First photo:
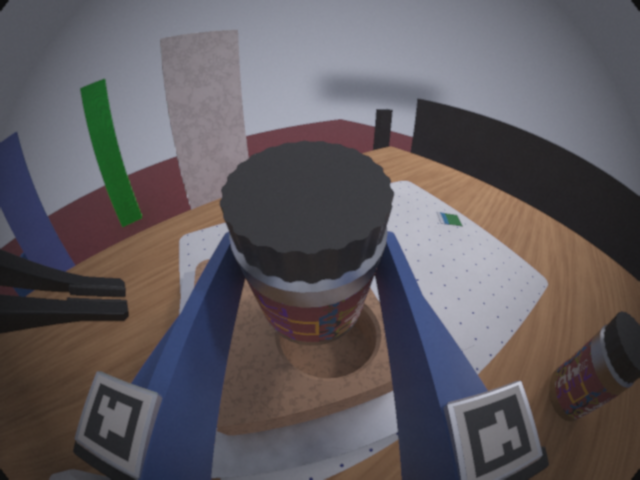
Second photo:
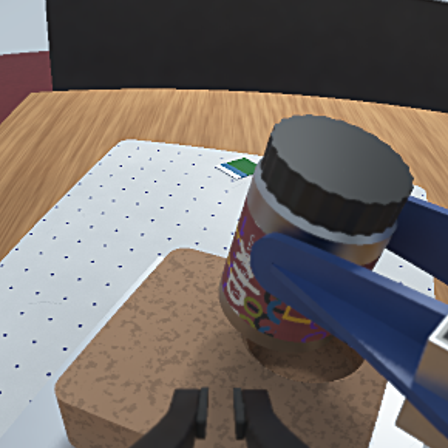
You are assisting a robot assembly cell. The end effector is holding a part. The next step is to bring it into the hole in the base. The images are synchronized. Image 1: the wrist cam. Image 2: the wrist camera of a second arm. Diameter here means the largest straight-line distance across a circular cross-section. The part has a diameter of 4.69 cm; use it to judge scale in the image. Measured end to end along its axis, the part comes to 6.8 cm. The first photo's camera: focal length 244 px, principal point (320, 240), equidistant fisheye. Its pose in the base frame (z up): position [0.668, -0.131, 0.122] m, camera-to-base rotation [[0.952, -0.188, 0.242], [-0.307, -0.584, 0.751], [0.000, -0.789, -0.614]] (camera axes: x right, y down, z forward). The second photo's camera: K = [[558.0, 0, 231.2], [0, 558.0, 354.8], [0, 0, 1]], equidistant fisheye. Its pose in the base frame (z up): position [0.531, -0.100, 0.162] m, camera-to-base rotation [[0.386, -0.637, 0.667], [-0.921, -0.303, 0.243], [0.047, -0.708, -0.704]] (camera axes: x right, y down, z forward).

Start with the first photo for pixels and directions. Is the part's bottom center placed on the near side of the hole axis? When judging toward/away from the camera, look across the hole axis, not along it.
No
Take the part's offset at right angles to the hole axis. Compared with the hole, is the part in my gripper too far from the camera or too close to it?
It's too far from the camera.
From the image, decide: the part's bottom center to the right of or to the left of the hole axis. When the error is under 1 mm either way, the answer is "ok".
Left
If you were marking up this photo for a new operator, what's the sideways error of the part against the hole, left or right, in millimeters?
Left, 8 mm
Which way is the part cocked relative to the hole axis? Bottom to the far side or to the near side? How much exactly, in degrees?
13 deg to the far side
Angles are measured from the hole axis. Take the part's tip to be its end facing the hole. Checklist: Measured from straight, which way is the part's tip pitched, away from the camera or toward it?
The tip is pitched 13° away from the camera.
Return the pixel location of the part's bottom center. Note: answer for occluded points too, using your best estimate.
(312, 298)
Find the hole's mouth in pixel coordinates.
(328, 331)
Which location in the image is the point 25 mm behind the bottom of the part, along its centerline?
(310, 271)
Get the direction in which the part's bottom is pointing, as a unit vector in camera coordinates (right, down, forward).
[0.00, 0.63, 0.78]
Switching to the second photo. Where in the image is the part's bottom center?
(279, 305)
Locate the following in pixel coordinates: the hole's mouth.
(308, 333)
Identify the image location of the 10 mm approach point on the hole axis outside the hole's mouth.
(311, 313)
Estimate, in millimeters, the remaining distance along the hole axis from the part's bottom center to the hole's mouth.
13 mm
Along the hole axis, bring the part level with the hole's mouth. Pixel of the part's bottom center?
(275, 331)
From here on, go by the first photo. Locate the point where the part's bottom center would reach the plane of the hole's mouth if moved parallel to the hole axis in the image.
(312, 314)
